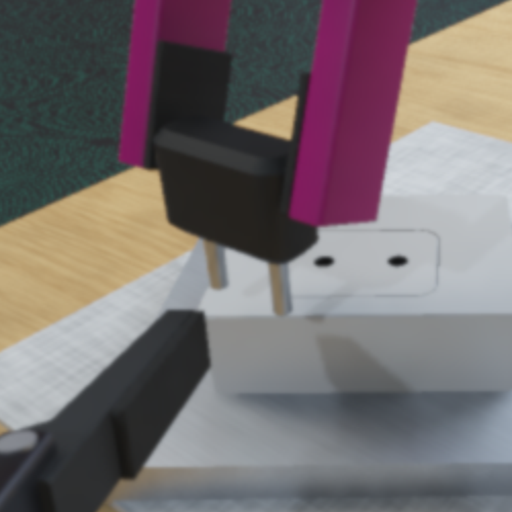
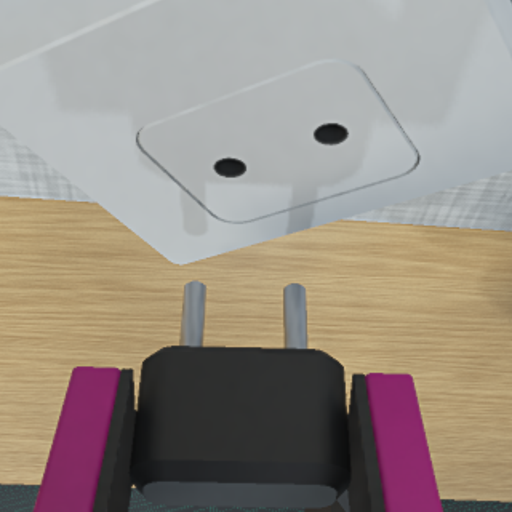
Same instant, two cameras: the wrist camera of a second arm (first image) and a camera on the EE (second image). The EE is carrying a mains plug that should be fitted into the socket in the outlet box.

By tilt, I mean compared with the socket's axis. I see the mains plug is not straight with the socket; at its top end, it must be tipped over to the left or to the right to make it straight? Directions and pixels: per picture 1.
It must be tipped to the left.
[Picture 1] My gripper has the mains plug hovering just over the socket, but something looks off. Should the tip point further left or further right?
Further right.
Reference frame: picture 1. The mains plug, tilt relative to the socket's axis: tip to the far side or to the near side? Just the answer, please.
Near side
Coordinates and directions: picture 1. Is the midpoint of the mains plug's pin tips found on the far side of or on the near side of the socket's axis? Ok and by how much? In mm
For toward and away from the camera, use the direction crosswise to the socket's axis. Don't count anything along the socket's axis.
20.7 mm to the near side
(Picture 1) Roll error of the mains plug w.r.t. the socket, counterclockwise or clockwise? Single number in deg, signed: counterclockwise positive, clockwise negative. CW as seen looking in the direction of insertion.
-31
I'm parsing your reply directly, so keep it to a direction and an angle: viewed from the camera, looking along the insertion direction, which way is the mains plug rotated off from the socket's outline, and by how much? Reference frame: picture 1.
clockwise 31°
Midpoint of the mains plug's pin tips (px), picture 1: (250, 299)
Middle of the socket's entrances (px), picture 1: (361, 261)
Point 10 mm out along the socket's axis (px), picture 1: (358, 227)
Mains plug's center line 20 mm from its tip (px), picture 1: (241, 219)
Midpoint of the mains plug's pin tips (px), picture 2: (245, 286)
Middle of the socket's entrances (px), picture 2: (279, 151)
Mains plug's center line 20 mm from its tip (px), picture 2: (242, 385)
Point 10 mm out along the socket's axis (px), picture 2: (278, 201)
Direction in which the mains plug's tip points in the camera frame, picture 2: [0.01, -0.73, 0.68]
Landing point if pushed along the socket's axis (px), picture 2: (246, 255)
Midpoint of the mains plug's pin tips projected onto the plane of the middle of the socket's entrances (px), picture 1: (255, 323)
